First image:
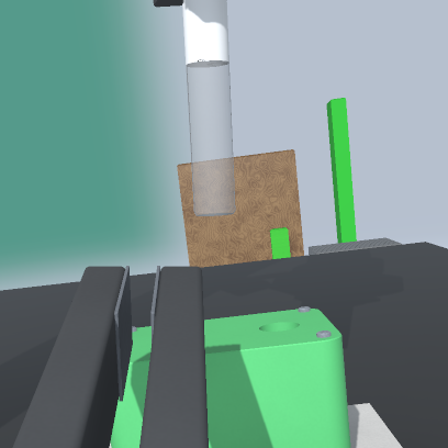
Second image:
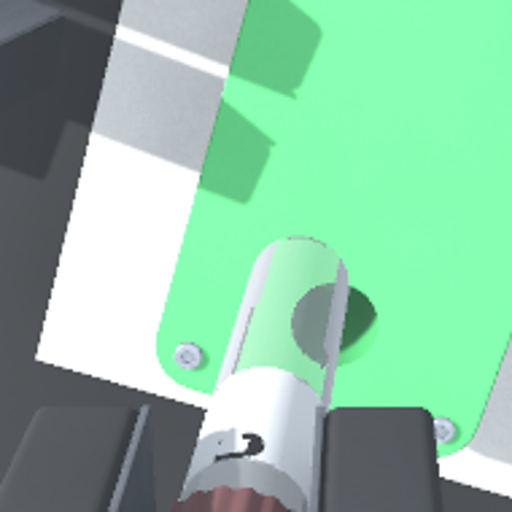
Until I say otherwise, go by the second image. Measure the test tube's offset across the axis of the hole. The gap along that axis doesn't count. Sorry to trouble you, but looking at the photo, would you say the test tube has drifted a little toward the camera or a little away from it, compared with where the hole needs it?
toward

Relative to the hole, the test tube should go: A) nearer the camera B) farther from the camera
B

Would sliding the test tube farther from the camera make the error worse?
No

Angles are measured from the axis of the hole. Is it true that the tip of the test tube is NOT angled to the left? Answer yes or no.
yes

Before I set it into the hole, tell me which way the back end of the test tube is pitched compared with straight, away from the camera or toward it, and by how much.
Away from the camera by 3°

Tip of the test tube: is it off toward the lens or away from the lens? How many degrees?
Toward the lens, 3°

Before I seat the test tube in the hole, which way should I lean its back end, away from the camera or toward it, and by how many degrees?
Toward the camera, by 3 degrees.

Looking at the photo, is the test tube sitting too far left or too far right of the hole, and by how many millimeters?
Too far left, 5 mm

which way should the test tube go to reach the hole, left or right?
right
